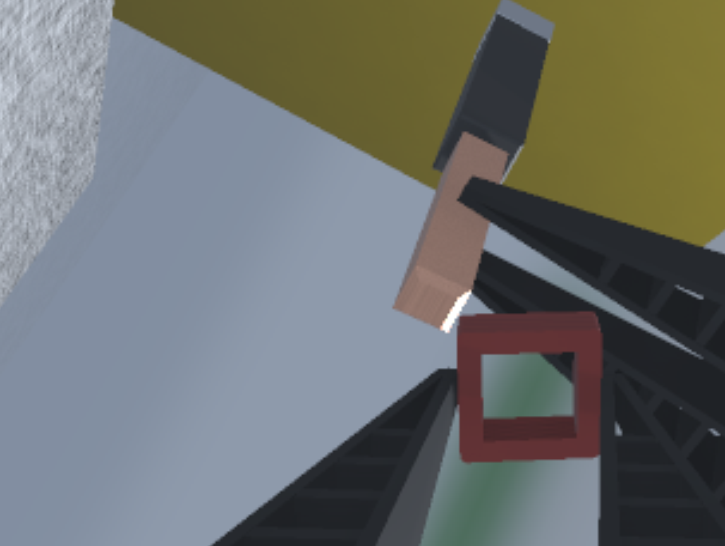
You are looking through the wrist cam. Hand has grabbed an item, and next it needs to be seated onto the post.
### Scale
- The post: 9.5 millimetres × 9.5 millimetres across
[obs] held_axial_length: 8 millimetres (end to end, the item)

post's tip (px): [430, 304]
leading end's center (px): [528, 375]
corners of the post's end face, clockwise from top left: [418, 280], [458, 298], [441, 328], [402, 310]
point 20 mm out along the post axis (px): [403, 387]
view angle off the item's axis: 25°
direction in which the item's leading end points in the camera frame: [-0.10, -0.31, 0.94]
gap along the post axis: 5 mm
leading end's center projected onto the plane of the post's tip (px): [531, 356]
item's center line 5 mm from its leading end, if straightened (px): [524, 396]
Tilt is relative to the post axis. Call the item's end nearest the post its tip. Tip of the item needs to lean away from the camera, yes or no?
No
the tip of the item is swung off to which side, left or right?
left
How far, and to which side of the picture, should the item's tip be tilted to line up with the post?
5° to the right
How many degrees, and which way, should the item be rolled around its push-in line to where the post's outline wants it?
27° clockwise.
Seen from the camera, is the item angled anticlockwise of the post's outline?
Yes
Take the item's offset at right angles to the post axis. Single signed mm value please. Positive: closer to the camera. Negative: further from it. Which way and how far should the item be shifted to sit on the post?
6
